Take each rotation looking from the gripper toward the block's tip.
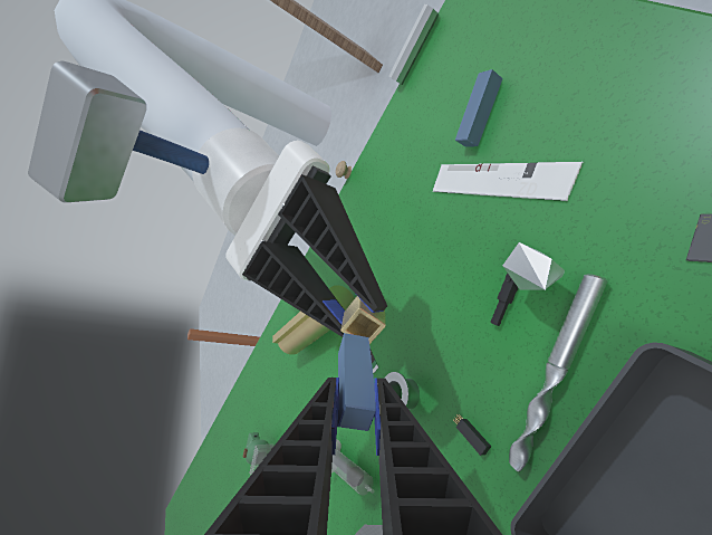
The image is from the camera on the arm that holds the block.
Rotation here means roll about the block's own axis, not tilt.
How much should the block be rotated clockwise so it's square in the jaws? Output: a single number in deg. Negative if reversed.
-14

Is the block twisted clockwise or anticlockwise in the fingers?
Clockwise
